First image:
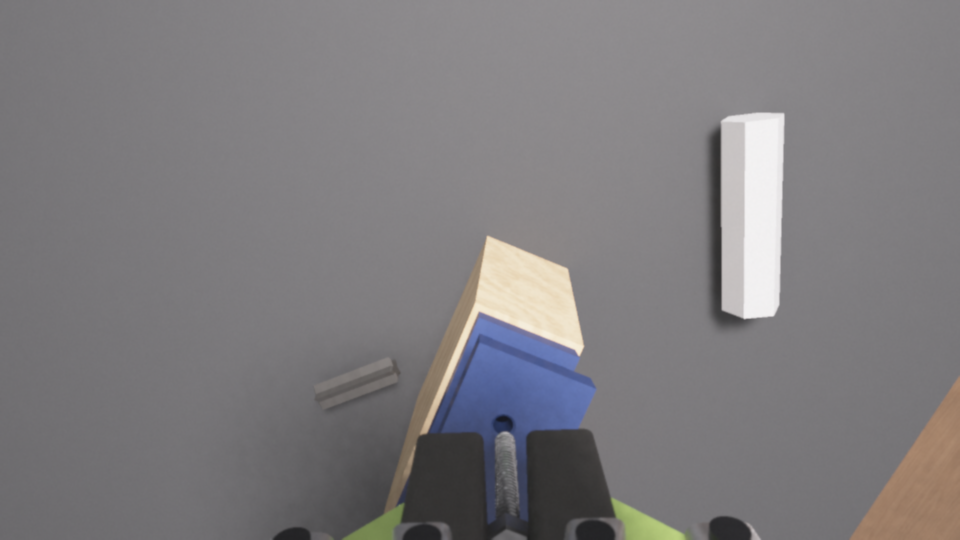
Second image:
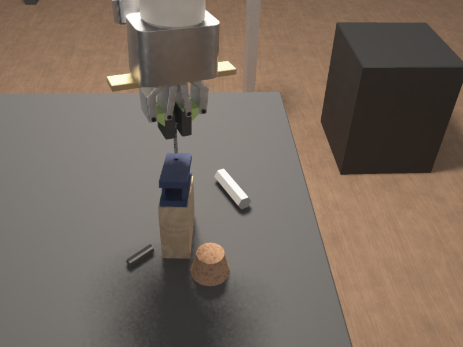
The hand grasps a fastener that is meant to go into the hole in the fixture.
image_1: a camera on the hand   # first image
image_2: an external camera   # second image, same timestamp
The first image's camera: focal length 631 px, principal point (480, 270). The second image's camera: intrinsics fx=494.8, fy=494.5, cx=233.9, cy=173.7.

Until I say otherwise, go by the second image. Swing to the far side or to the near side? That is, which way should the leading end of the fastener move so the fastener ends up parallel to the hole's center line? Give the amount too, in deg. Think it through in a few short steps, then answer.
If it were straight, the fastener would be seen about 64° from end-on
It's seen about 62° from end-on
Its tail end leans 64 - 62 = 2° to the near side, so its leading end points to the far side
Final answer: 2° to the near side

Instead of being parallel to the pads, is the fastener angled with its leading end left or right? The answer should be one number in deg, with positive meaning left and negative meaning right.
0

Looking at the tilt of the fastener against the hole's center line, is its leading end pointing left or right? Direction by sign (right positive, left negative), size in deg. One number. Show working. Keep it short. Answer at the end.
Leading end at (176, 153)
10 mm back along its center line: (175, 144)
If it were straight, that would be at (175, 144)
The difference has a component of 0.2 px left
At about 1.0 px/mm, that's 0.2 / 1.0 = 0.2 mm
Its tail end leans asin(0.2 / 10) = 1° that way, so its leading end points right
Final answer: 1
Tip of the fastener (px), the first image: (504, 440)
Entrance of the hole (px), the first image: (503, 426)
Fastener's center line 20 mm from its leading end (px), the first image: (507, 498)
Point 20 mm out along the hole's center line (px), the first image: (508, 473)
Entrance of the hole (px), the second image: (176, 159)
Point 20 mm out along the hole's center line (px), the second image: (175, 141)
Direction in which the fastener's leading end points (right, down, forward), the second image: [-0.02, 0.86, 0.51]
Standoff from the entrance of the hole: 7.0 mm
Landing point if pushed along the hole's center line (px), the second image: (176, 159)
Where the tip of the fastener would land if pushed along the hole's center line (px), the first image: (503, 425)

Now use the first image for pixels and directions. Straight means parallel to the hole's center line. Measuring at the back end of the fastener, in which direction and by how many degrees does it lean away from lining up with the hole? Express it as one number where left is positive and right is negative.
+2°

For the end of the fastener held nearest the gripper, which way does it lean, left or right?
left
